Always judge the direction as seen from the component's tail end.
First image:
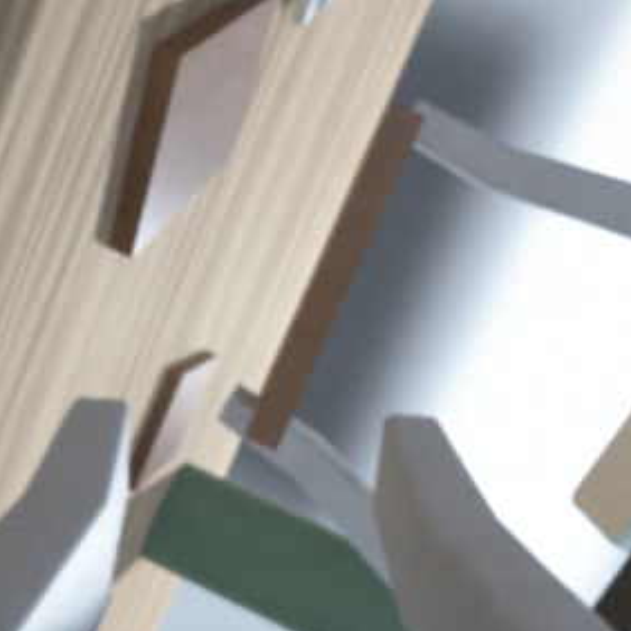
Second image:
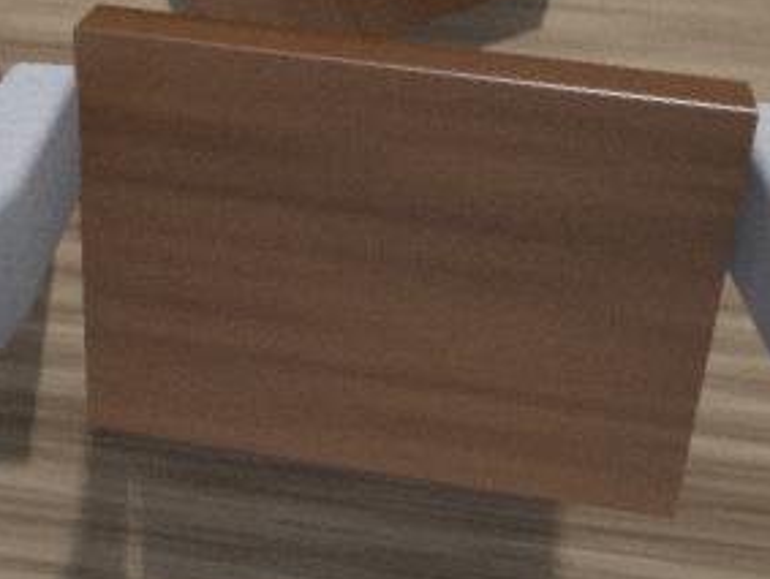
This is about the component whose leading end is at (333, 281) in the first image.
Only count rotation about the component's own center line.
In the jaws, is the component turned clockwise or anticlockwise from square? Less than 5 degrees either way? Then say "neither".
clockwise
